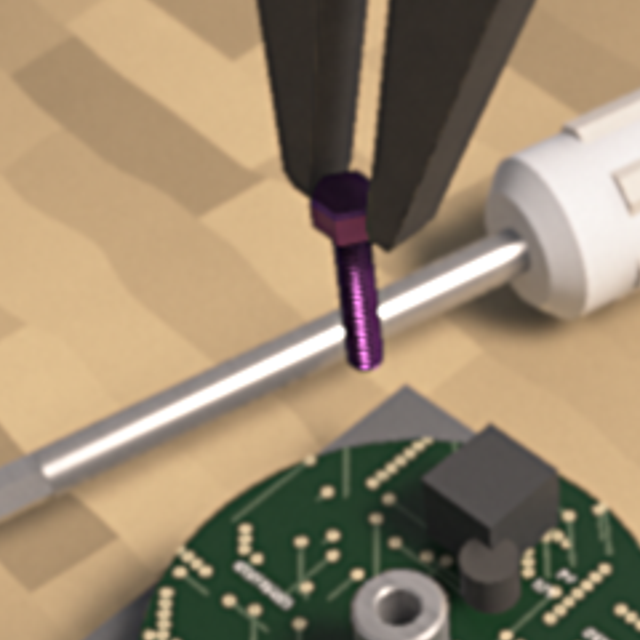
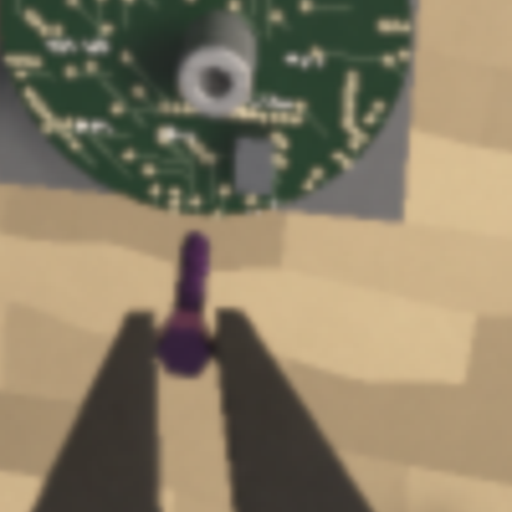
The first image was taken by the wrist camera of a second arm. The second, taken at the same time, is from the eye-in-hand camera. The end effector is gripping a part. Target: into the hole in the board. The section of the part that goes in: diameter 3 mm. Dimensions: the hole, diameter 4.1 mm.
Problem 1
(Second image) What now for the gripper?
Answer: It's lined up and straight, so slide it straight in.
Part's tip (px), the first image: (365, 358)
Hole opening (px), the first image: (398, 606)
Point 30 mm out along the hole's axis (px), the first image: (373, 377)
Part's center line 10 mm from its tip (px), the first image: (354, 261)
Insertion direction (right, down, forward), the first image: [0.00, 0.56, 0.83]
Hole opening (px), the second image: (214, 83)
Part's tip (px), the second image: (196, 244)
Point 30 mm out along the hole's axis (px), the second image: (198, 226)
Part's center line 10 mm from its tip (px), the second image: (188, 308)
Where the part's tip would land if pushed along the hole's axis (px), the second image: (213, 87)
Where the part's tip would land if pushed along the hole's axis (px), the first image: (394, 608)
